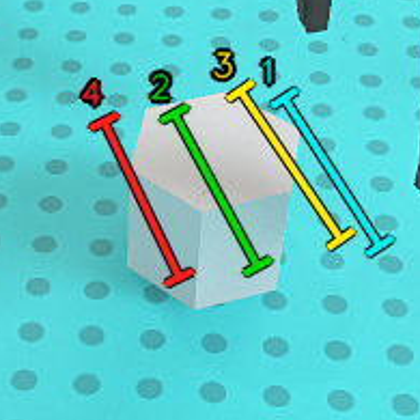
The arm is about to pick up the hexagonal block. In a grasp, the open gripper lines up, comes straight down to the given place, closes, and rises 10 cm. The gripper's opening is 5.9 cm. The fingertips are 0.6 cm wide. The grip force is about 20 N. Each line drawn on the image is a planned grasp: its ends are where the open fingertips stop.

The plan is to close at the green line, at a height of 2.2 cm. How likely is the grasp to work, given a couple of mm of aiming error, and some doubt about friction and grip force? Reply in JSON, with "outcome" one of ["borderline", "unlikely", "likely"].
{"outcome": "likely"}
